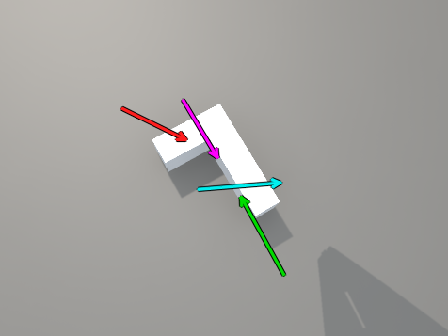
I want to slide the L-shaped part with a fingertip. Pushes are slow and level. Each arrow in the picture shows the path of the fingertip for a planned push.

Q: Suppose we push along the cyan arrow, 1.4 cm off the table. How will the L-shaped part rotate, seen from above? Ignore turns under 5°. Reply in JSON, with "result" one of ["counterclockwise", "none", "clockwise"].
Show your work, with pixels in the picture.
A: The push goes from [198, 189] to [280, 182].
In the picture, it goes mostly right.
The center of mass is at [219, 157].
The push's line passes below the center of mass.
Pushing right, below the center of mass, turns it counterclockwise.
Answer: {"result": "counterclockwise"}
